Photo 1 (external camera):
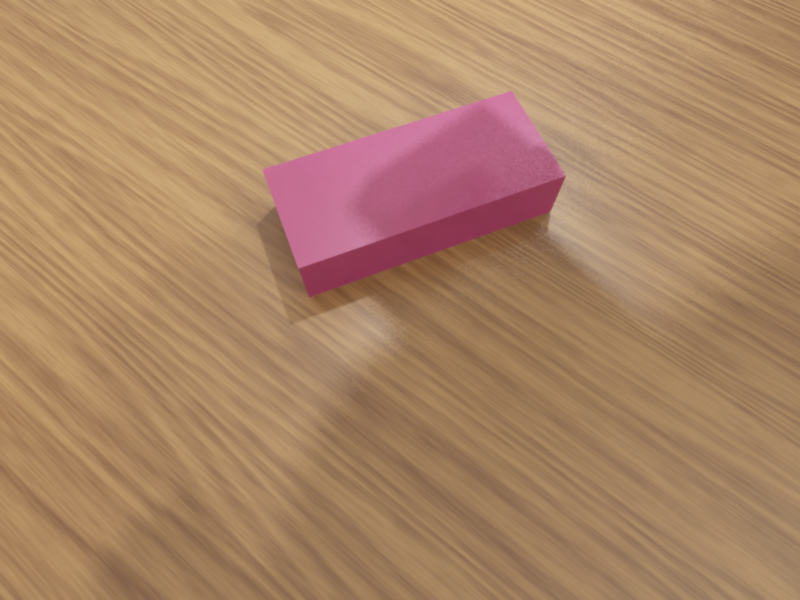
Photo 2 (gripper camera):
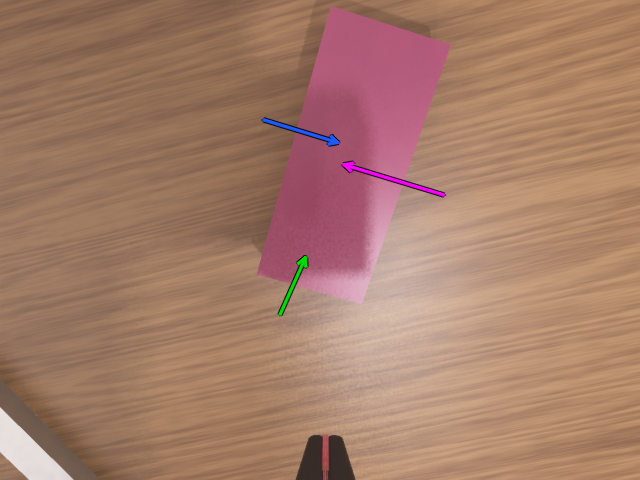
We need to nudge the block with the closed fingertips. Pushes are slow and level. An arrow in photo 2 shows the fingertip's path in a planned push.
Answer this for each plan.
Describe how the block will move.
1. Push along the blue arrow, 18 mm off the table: It slides, and turns clockwise by about 15° (seen from above).
